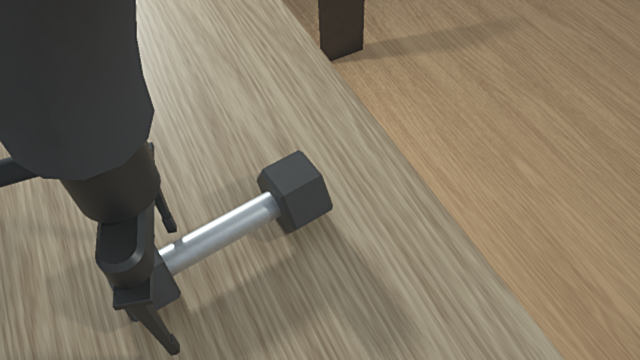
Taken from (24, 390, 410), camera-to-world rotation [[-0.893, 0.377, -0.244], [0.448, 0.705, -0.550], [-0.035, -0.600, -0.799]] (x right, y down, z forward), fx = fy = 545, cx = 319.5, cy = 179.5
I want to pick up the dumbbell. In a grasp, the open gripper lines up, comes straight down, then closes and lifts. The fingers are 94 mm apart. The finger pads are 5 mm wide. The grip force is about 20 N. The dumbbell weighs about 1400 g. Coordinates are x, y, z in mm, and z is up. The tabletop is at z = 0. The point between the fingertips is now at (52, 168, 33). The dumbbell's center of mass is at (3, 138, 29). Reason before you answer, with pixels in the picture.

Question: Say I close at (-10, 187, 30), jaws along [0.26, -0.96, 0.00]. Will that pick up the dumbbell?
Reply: Open fingertips: (222, 235) and (297, 315)
Their height above the table: 30 mm
Way in: a finger hits the dumbbell at (221, 223).
Answer: No.
